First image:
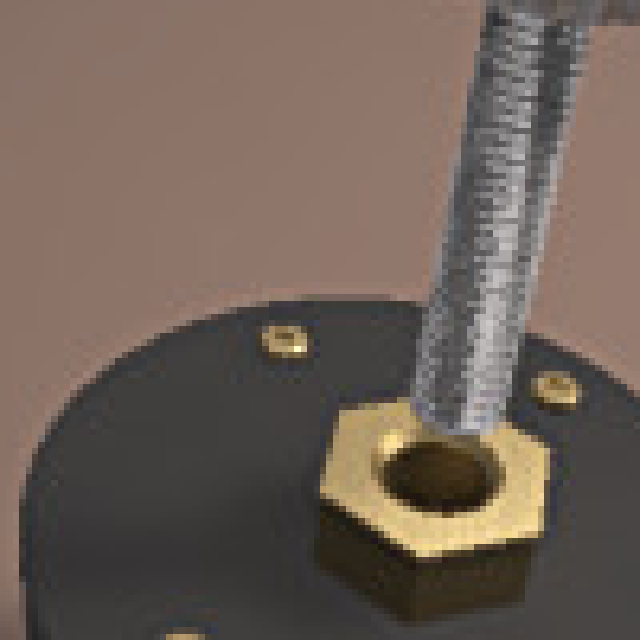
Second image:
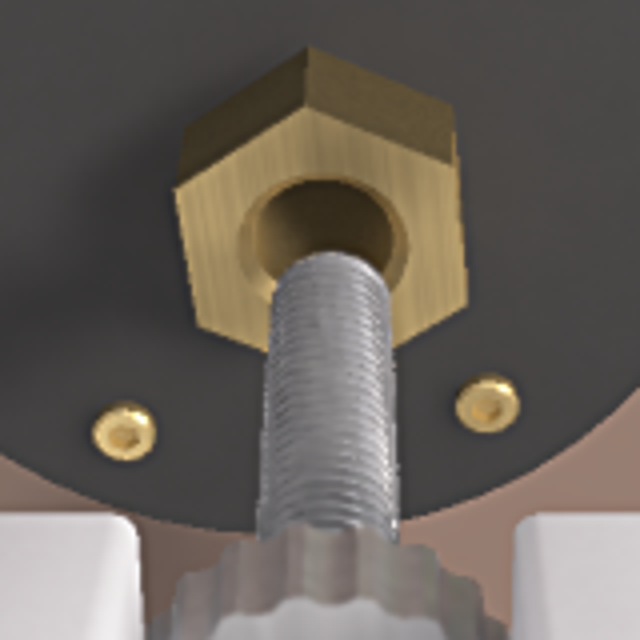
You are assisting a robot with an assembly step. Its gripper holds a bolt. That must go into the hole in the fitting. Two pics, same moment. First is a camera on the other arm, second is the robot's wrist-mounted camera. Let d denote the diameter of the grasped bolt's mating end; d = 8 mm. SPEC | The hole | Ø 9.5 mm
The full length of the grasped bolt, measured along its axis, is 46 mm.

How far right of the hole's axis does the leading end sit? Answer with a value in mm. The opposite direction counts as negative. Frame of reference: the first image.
0.6
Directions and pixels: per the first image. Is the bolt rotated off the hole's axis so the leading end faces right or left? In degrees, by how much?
2° left
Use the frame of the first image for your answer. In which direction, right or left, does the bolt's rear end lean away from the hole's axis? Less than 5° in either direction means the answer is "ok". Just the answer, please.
ok
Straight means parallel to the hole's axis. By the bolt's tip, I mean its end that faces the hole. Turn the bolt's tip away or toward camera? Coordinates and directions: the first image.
away
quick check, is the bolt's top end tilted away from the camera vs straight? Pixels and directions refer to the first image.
yes
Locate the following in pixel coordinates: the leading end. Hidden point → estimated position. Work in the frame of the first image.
(455, 411)
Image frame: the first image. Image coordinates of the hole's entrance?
(437, 469)
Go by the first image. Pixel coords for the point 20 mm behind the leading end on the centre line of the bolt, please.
(499, 203)
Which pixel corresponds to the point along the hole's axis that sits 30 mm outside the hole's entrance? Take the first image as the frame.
(488, 172)
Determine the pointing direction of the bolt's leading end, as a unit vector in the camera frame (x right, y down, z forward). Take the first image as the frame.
[-0.12, 0.70, 0.70]
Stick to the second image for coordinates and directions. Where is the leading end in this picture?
(330, 303)
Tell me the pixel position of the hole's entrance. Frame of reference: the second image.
(323, 248)
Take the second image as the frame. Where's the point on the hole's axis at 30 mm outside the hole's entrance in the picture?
(309, 522)
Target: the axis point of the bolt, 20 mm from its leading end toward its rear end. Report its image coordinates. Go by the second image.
(328, 470)
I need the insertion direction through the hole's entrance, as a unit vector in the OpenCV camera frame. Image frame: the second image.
[0.00, -0.61, 0.79]
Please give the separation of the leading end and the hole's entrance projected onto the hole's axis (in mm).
6.8
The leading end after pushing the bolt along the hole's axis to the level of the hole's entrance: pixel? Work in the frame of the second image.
(332, 249)
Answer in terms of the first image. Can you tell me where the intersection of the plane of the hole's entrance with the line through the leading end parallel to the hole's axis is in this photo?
(444, 471)
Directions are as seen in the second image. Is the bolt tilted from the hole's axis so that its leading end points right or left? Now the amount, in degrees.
1° left
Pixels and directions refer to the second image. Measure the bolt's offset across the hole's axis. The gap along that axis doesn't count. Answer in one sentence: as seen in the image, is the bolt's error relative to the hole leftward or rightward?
Its error is rightward.
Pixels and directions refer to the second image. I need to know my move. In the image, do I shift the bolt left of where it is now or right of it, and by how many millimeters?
Left of it, 0.6 mm
